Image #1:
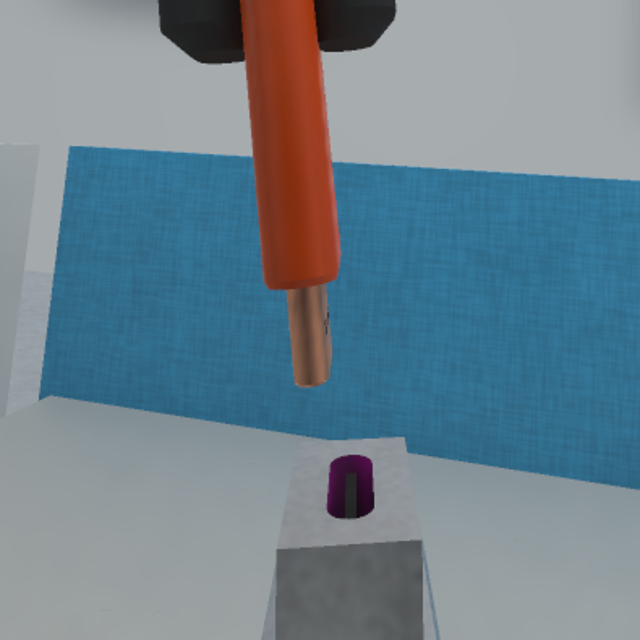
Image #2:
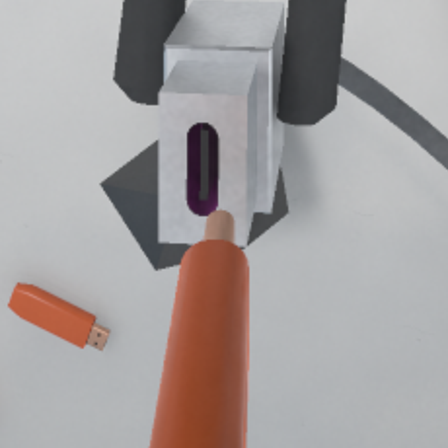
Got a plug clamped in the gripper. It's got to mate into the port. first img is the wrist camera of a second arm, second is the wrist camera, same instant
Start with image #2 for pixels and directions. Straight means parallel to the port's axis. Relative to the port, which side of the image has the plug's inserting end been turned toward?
Left
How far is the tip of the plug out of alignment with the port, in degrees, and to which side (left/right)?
5.8 degrees, left
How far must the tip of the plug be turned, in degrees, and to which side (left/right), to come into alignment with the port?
5.8 degrees, right
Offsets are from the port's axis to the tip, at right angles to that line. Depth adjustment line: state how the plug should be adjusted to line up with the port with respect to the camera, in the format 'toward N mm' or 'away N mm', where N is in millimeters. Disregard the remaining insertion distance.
toward 3 mm
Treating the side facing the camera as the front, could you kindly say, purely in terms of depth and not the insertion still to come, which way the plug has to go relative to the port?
Toward the front
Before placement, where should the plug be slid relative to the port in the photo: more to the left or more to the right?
It should be slid more to the left.
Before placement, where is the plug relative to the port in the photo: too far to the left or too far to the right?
It's too far to the right.
